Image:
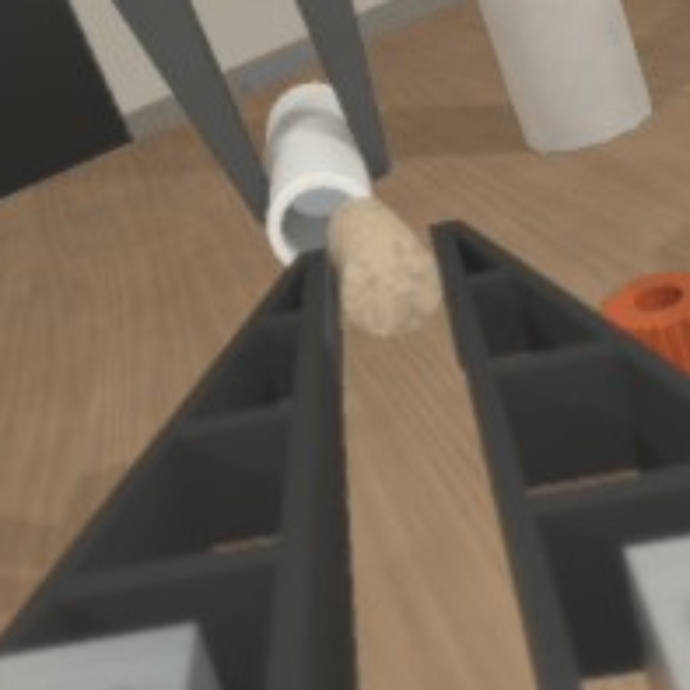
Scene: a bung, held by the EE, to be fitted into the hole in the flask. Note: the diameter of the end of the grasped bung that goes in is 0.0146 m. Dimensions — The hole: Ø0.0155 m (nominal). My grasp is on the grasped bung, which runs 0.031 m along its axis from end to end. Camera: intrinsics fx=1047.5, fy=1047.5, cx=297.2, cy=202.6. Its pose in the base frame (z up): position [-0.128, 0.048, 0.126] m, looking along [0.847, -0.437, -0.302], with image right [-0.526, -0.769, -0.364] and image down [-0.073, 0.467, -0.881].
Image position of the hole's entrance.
(323, 227)
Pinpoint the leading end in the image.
(361, 230)
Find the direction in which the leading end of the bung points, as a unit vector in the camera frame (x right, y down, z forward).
[-0.09, -0.26, 0.96]
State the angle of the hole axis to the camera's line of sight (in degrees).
19 degrees
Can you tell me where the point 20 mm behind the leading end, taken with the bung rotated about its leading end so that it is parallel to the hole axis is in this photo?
(369, 269)
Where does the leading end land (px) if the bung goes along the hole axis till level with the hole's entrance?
(361, 228)
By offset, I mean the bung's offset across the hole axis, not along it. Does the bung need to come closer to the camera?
Yes.
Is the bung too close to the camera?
No.
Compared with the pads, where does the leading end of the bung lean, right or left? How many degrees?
left, 8 degrees
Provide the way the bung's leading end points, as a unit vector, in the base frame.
[0.88, -0.47, -0.03]
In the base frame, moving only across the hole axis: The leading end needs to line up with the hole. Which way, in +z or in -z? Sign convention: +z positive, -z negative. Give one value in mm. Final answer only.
2.6
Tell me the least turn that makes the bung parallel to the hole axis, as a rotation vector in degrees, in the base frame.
[0, 0, -5]
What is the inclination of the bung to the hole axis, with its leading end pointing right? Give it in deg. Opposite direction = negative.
-5
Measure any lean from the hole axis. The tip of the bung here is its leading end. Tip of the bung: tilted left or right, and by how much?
Left by 5°
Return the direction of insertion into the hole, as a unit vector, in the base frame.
[0.83, -0.55, -0.03]
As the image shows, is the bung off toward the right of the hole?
Yes
